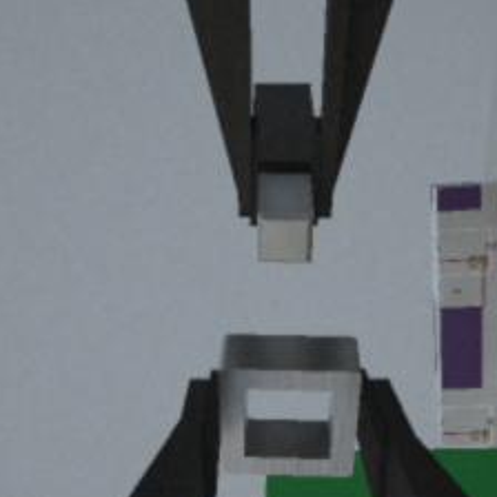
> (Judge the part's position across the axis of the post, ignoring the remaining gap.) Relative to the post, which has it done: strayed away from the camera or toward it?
toward
